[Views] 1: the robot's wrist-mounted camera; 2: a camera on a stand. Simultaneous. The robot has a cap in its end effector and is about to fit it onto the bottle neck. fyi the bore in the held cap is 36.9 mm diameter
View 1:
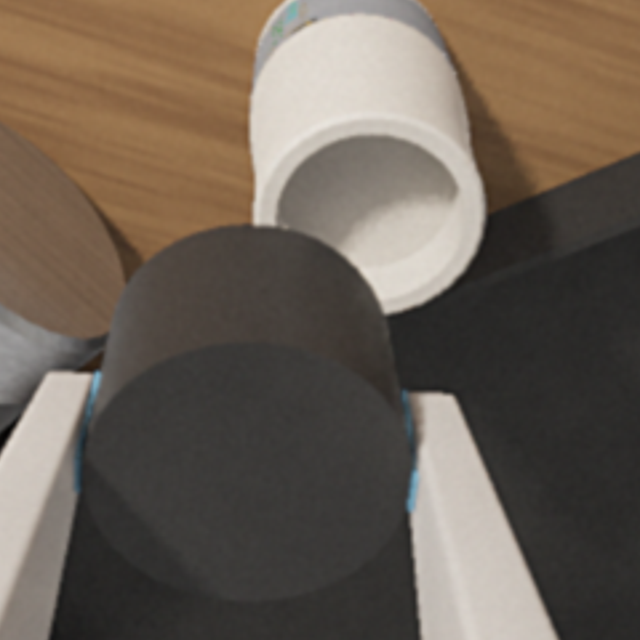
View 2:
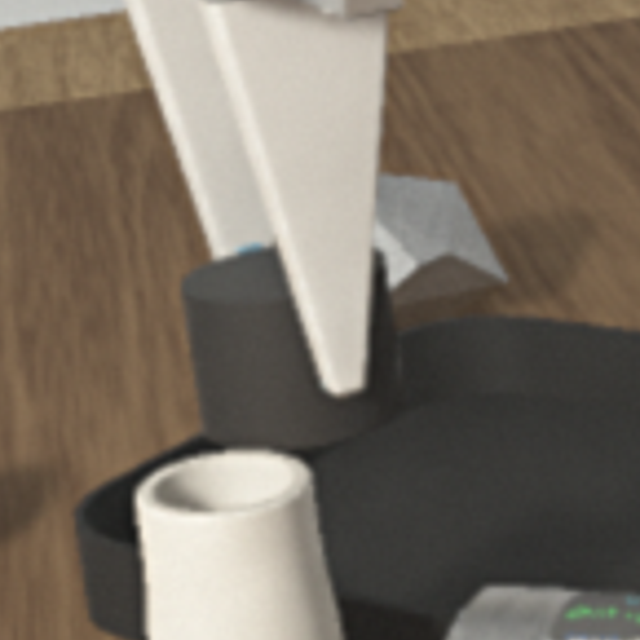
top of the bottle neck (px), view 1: (369,220)
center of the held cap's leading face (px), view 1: (249,345)
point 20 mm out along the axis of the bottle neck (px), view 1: (377,285)
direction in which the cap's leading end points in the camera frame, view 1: [0.00, -0.44, 0.90]
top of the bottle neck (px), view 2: (222,483)
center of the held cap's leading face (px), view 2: (303,415)
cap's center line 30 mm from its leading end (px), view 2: (282,272)
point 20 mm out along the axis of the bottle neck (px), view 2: (210,392)
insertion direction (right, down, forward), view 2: [0.14, 0.97, 0.20]
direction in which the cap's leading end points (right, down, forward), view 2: [0.15, 0.97, 0.17]
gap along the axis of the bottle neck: 17.0 mm
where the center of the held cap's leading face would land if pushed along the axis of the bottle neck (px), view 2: (314,494)
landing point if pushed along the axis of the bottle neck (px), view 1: (252,286)
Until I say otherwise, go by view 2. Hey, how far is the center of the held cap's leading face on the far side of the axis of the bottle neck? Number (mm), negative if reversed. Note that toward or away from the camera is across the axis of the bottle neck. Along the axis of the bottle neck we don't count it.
-12.8
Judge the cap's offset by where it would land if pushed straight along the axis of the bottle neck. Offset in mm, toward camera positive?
12.8 mm
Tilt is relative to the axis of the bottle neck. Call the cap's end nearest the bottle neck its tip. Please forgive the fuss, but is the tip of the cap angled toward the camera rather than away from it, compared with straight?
Yes
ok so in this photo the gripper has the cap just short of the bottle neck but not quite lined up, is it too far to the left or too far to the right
too far to the right
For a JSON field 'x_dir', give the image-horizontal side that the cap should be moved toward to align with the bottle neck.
left
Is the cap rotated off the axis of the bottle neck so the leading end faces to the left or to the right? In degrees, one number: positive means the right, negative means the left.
1
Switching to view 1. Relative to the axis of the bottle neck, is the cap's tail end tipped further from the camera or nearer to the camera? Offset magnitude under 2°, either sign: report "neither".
neither
